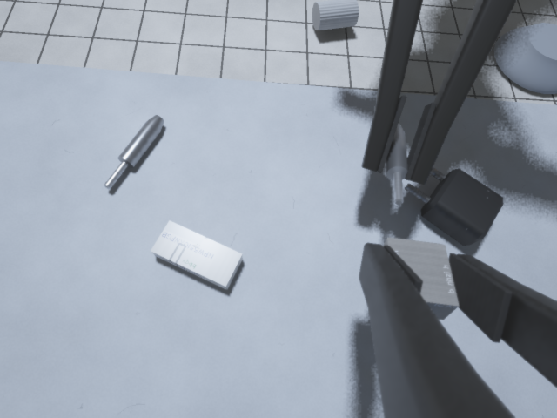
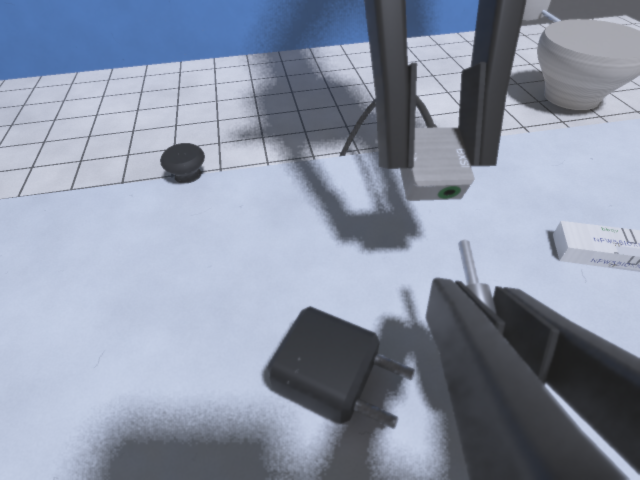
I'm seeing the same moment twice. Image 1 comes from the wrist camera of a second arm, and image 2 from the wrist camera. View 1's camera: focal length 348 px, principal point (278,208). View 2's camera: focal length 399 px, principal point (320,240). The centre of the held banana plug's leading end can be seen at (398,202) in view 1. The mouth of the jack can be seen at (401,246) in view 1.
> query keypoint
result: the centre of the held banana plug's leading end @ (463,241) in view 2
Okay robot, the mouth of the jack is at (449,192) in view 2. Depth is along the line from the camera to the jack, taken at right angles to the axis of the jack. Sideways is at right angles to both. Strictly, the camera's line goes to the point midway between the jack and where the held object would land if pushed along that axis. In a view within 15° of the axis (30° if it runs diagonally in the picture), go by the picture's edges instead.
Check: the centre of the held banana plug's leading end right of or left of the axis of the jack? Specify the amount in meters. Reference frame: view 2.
Right, 0.0003 m

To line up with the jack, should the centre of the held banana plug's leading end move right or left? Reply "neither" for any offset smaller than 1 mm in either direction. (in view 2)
neither

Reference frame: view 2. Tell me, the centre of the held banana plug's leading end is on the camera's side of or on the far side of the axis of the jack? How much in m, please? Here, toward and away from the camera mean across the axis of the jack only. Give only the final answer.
Camera's side, 0.0019 m

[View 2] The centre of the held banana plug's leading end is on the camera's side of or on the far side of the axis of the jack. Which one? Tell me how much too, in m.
Camera's side, 0.0019 m
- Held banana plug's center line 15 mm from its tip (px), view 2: (472,280)
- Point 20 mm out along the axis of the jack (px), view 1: (396,208)

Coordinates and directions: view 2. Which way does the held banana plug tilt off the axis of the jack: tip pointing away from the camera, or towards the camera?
Away

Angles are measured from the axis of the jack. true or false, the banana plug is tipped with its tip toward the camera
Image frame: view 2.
false

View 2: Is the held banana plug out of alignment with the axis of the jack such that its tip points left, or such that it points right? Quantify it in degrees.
Right, 2°
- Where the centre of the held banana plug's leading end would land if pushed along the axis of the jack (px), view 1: (404,243)
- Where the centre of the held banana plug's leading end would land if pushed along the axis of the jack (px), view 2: (449,189)
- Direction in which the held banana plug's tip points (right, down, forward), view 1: [-0.17, 0.78, -0.60]
